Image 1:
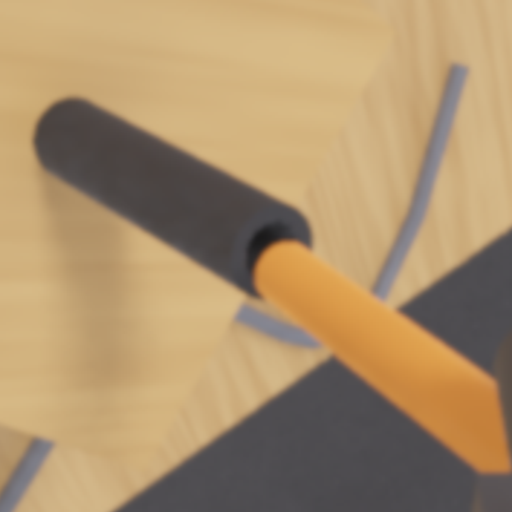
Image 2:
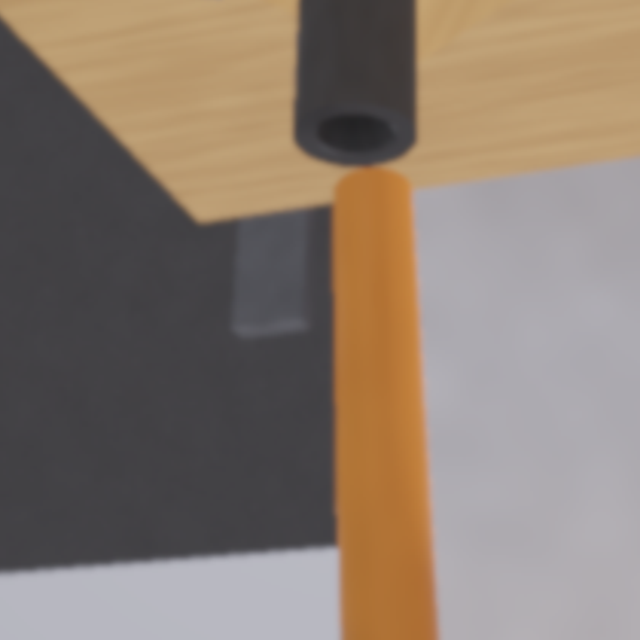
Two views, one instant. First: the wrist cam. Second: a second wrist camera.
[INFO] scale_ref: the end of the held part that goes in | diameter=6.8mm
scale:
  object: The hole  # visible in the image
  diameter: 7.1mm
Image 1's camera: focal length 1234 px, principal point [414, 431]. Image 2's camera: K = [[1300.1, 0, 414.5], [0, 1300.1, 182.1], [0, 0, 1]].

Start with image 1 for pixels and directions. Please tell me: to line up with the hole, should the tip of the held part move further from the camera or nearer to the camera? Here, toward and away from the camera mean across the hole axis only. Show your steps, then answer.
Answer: Image 1: tip at [284, 272], hole at [273, 252]
Image 2: tip at [373, 192], hole at [355, 136]
Let g be the gap along the axis, d the offset away from image 1's camera, and s the offset downward in image 1
s ≈ 1.3 mm
In image 1 it looks 2.1 mm out along the axis: 0.67 g + 0.75 d - 0.01 s = 2.1
In image 2 it looks 1.6 mm across the axis (right is positive): -0.6 d - 0.8 s = 1.6
Solving: g = 8.1 mm, d = -4.4 mm
Answer: Further
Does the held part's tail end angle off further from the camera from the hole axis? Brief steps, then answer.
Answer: Tip at [284, 272]
30 mm back along its center line: [437, 388]
If it were straight, that would be at [479, 385]
The difference has a component of 30.4 px nearer to the camera
At about 6.76 px/mm, that's 30.4 / 6.76 = 4.5 mm
Its tail end leans asin(4.5 / 30) = 9° that way, so its tip points further from the camera
Answer: No
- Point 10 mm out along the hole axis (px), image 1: [327, 283]
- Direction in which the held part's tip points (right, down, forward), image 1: [-0.53, -0.44, 0.72]
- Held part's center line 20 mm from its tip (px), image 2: [380, 400]
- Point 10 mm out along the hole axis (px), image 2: [353, 234]
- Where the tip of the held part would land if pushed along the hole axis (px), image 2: [373, 111]
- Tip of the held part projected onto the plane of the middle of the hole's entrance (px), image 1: [241, 247]
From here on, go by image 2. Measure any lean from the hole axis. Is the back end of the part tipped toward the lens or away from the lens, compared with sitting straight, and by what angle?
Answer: Toward the lens, 9°
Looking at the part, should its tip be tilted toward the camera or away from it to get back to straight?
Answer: toward
